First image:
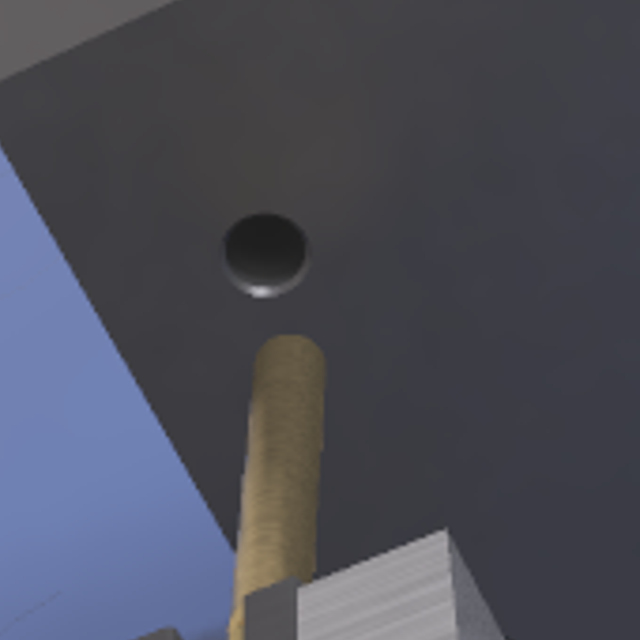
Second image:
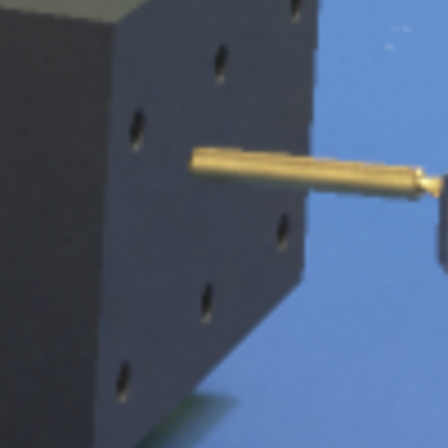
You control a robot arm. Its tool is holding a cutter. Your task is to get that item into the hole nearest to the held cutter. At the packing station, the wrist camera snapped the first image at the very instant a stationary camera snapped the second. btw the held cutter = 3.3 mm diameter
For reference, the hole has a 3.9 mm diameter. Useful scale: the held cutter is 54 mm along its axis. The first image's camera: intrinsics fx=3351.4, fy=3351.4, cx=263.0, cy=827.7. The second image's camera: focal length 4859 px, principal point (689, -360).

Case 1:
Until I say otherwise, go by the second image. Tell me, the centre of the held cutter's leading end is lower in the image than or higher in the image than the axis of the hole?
Lower
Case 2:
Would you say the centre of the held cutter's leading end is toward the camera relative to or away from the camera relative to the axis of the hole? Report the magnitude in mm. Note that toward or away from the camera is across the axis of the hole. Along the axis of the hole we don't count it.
Away, 0.8 mm
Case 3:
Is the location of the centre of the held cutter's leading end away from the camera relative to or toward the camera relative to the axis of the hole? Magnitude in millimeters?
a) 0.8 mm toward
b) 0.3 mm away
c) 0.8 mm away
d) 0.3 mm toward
c
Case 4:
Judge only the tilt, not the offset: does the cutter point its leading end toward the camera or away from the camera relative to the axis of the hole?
Away
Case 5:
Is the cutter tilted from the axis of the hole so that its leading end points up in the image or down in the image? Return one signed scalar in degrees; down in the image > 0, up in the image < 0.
2
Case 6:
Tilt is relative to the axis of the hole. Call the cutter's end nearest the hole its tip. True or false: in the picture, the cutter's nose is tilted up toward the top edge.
False
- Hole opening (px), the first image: (265, 254)
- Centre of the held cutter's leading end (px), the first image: (290, 363)
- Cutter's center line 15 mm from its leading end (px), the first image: (277, 524)
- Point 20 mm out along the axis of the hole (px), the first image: (265, 473)
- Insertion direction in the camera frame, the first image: [0.00, -0.61, 0.79]
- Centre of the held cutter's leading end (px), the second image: (193, 163)
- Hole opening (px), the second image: (137, 129)
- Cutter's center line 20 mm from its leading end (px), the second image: (383, 181)
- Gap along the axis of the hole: 6.1 mm
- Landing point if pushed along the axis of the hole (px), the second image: (136, 155)
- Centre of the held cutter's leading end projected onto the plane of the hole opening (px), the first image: (289, 300)
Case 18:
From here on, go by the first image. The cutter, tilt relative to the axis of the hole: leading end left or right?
Right
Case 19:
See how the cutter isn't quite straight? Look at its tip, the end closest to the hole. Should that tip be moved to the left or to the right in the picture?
Left
